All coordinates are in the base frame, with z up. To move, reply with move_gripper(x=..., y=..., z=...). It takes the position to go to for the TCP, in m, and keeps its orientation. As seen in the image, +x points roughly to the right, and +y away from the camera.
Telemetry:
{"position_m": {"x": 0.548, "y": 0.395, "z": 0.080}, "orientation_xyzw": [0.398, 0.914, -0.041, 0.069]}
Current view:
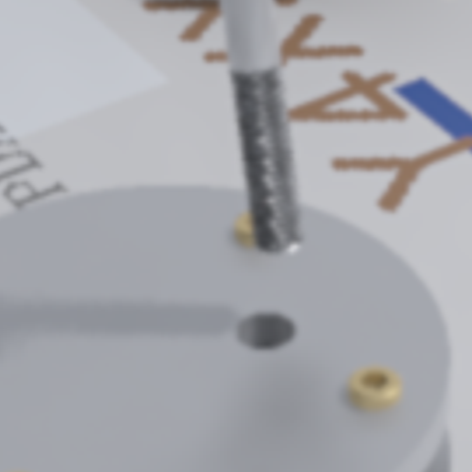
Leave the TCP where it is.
move_gripper(x=0.548, y=0.395, z=0.080)
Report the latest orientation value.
[0.398, 0.914, -0.041, 0.069]
